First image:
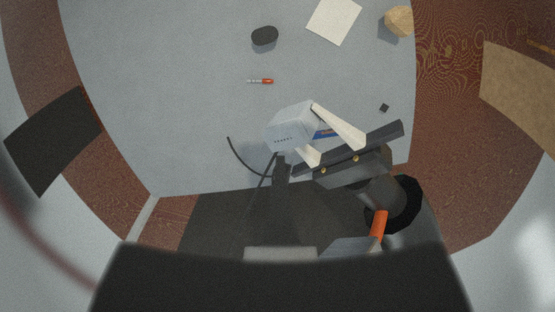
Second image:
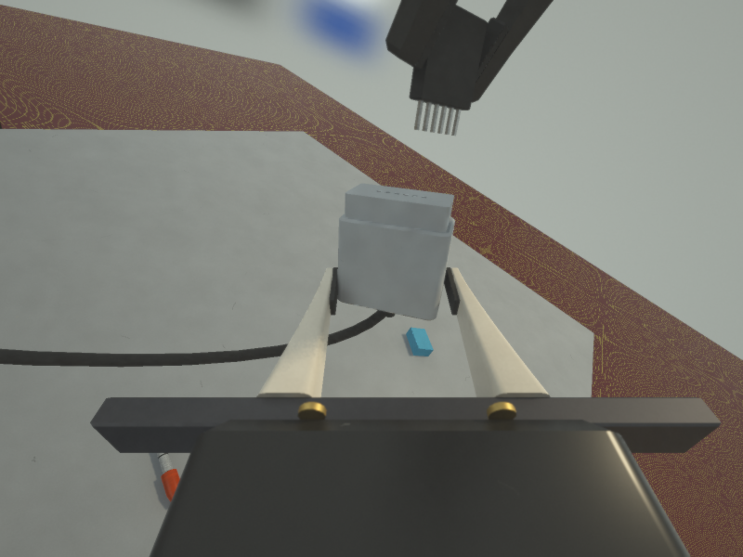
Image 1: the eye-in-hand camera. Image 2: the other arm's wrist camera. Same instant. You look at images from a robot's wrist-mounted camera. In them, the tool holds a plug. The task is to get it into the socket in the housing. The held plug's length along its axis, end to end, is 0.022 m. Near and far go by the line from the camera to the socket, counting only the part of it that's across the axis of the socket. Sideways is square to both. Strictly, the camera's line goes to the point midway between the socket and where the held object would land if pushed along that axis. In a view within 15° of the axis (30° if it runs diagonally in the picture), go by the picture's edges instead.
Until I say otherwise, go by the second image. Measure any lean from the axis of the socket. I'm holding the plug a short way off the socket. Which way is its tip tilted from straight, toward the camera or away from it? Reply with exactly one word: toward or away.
toward
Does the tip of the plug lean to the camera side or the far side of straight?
It leans to the camera side, by 5°.
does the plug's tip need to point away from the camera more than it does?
yes
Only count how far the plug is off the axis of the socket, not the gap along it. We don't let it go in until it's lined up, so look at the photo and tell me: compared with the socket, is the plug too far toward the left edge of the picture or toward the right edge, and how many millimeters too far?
Toward the right edge, 7 mm
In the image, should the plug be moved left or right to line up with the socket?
Left
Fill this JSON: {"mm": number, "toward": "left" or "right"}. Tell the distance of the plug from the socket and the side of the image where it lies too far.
{"mm": 7, "toward": "right"}
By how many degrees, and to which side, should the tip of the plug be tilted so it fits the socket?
2° to the right
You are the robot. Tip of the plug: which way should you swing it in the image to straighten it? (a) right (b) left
a
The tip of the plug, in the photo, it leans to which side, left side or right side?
left
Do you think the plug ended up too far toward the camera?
Yes
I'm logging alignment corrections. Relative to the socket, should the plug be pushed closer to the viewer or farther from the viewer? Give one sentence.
It should be pushed farther from the viewer.
